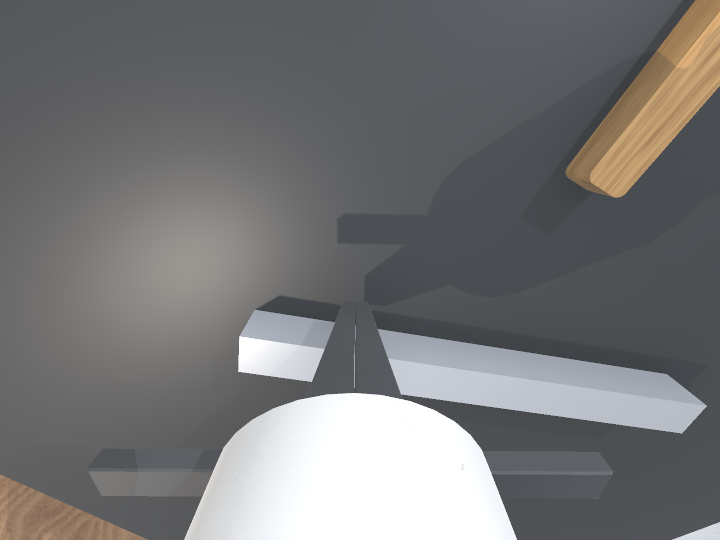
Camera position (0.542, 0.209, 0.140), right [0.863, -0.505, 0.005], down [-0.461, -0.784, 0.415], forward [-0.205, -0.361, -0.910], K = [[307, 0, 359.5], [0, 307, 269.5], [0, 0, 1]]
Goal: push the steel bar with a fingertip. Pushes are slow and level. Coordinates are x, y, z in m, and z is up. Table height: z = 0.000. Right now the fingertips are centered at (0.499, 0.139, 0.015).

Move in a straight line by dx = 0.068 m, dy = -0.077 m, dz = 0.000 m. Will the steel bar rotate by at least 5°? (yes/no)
no

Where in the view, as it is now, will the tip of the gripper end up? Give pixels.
(540, 367)

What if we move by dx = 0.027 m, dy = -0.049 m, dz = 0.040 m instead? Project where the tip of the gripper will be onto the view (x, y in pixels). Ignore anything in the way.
(474, 429)

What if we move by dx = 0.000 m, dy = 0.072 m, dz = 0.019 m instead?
(247, 192)
